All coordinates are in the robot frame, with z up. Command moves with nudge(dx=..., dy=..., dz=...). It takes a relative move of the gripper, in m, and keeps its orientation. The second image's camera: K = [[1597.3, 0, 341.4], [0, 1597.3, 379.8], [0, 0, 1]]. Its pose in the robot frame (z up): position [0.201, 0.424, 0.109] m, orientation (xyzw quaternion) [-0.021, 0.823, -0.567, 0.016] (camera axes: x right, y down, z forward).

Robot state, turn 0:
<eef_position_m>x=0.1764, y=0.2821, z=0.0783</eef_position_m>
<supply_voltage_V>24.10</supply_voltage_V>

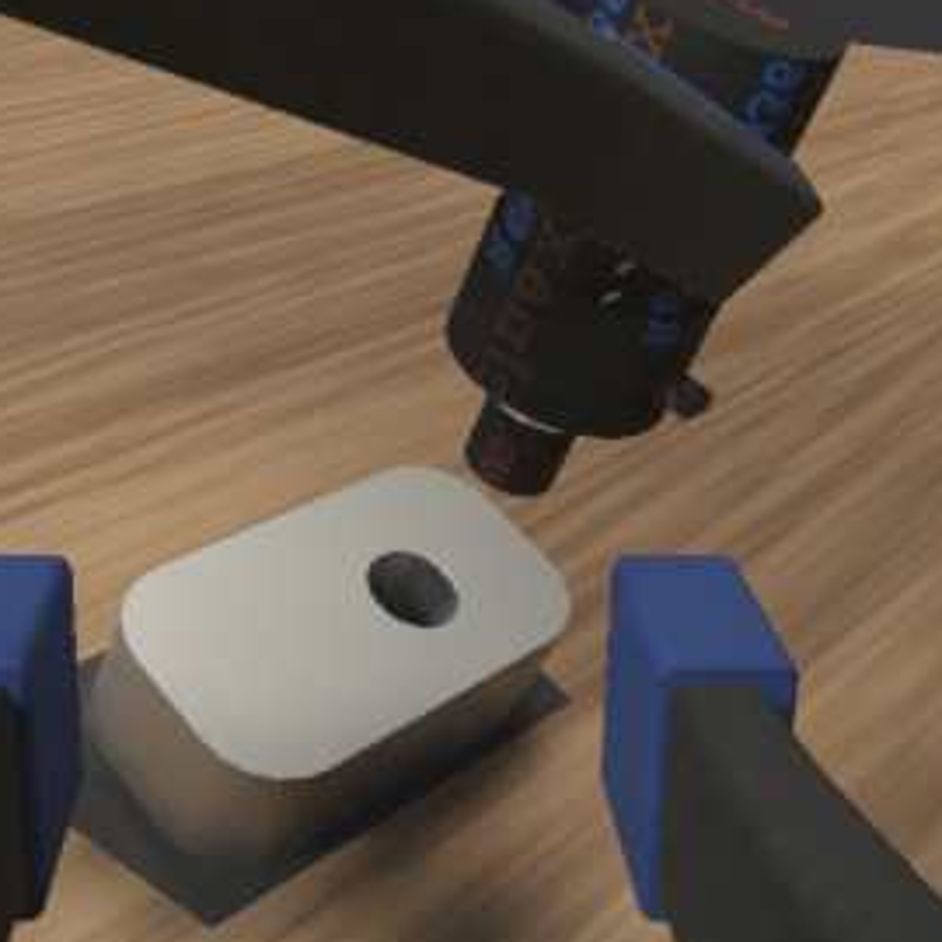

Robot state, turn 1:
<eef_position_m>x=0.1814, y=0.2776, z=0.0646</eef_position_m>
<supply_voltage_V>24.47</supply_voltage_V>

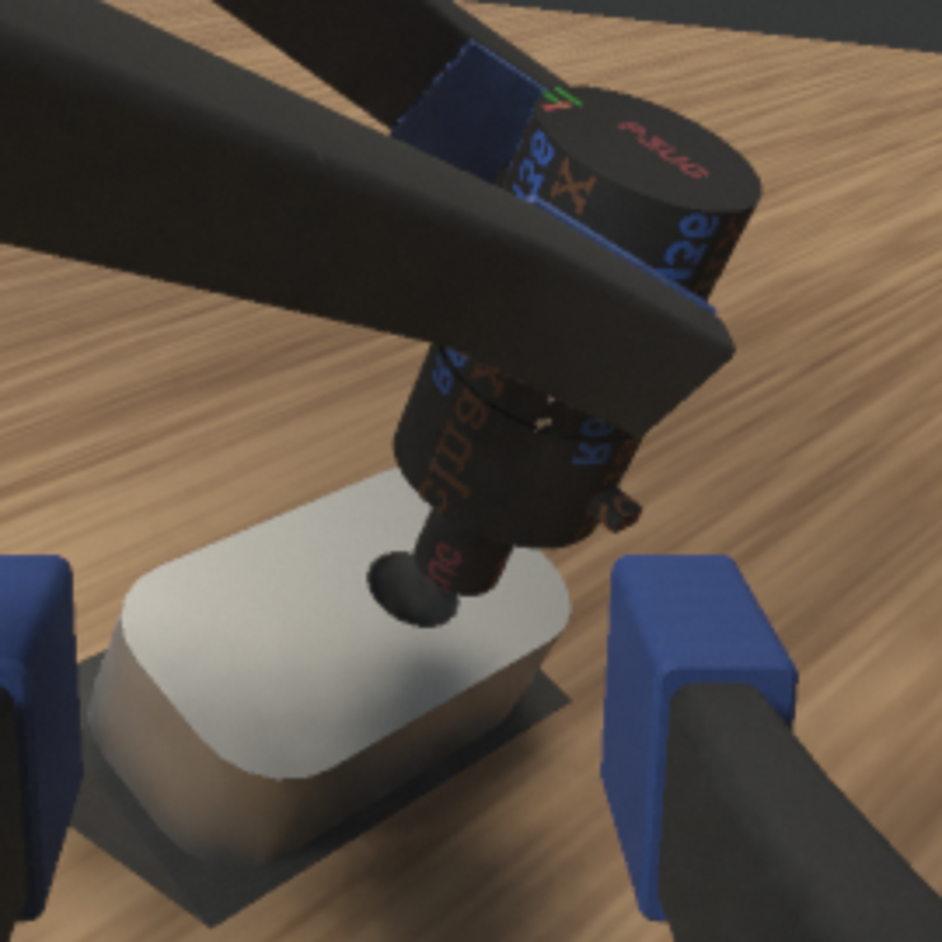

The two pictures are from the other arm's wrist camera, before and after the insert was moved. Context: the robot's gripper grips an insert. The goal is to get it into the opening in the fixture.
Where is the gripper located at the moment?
x=0.1814, y=0.2776, z=0.0646

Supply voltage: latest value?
24.47 V

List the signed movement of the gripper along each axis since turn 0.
x=0.0050, y=-0.0045, z=-0.0137
